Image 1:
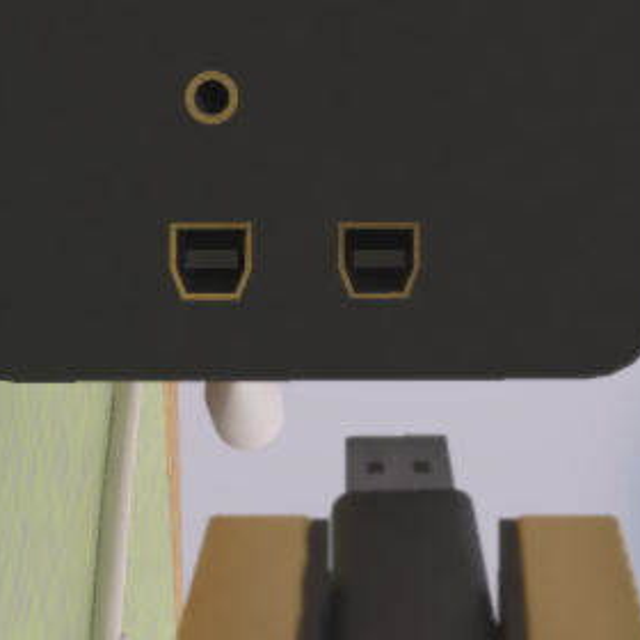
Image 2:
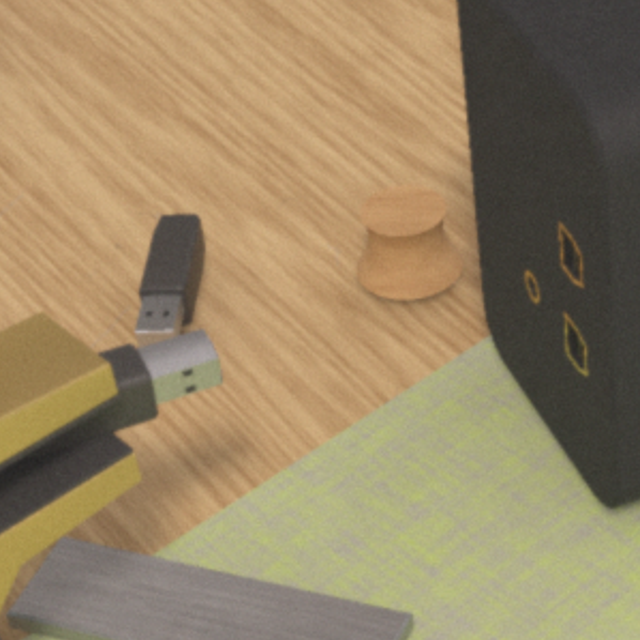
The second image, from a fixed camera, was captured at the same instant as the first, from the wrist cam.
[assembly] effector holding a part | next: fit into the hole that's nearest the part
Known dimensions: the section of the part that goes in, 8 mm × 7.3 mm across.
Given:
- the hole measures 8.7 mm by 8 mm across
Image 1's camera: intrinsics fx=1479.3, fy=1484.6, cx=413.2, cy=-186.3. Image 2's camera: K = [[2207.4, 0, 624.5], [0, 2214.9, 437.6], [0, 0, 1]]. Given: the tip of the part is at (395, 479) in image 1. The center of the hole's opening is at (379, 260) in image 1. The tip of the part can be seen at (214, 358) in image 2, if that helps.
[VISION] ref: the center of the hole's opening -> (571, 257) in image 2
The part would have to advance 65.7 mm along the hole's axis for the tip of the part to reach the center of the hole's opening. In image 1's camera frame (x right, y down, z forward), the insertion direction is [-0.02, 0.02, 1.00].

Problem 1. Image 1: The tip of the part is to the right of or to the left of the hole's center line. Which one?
right
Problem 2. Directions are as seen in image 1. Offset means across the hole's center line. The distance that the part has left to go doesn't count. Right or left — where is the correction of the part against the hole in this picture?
Left
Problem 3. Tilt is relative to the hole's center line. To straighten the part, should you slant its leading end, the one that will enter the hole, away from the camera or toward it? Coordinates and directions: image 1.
away
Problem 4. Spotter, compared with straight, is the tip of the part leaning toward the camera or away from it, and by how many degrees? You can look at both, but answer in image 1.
Toward the camera, 2°
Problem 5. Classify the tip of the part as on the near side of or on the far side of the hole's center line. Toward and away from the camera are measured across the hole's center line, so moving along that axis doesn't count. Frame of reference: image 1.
near side
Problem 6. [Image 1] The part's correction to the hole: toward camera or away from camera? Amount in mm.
Away from camera, 1 mm.
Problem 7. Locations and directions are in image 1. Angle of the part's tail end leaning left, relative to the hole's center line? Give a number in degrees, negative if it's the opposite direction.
-2
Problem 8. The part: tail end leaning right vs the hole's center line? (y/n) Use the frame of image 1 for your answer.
yes
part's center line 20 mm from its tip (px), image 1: (407, 623)
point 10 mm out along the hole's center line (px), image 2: (519, 273)
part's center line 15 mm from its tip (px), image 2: (128, 385)
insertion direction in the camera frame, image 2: [0.90, -0.31, 0.30]
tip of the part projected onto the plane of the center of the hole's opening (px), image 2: (567, 248)
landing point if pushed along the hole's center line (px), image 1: (388, 249)
